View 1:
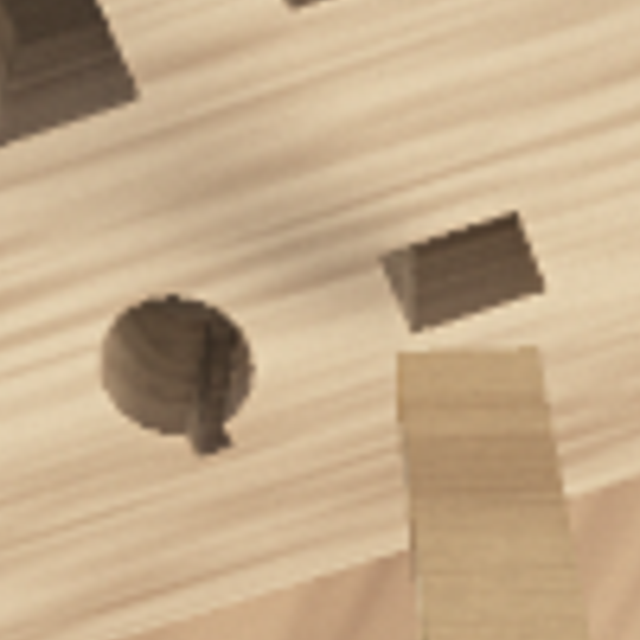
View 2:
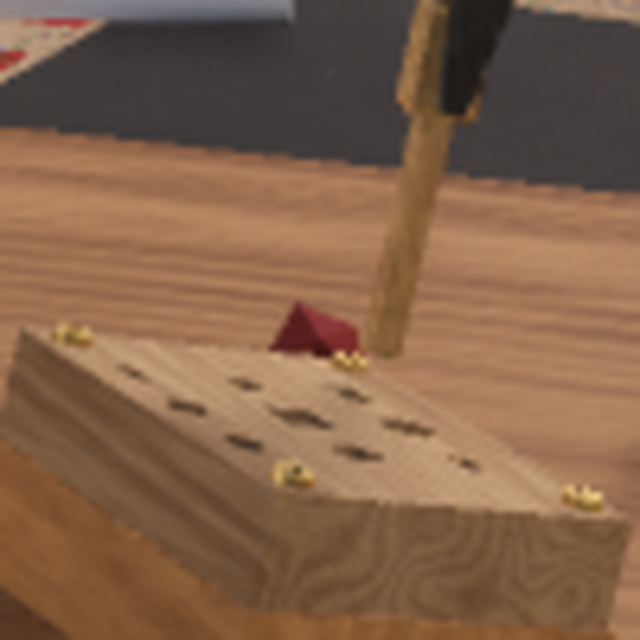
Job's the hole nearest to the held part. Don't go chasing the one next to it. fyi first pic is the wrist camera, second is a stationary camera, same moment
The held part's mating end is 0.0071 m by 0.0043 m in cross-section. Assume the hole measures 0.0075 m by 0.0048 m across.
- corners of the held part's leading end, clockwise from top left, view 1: (396, 349), (538, 344), (538, 421), (398, 426)
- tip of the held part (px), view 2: (379, 353)

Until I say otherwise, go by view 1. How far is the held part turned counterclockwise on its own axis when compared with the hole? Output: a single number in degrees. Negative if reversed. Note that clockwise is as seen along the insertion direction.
-20

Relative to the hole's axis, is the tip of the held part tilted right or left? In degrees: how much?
5 deg left
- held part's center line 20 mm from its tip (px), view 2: (410, 220)
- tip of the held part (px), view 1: (467, 385)
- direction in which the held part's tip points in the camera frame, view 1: [-0.08, -0.56, 0.82]

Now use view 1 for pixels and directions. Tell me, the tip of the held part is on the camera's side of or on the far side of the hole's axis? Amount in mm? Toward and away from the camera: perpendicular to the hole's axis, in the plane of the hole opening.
3 mm to the far side
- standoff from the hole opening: 7 mm
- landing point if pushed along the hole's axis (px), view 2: (368, 397)
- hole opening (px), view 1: (463, 273)
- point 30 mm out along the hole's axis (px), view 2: (399, 196)
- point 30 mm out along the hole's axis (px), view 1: (451, 567)
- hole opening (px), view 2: (349, 394)
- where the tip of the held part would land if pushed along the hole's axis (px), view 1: (469, 326)

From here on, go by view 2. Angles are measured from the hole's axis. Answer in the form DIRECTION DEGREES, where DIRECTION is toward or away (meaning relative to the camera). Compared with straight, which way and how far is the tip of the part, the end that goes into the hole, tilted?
toward 4

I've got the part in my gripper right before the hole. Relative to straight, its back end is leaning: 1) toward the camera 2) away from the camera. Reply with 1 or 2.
2
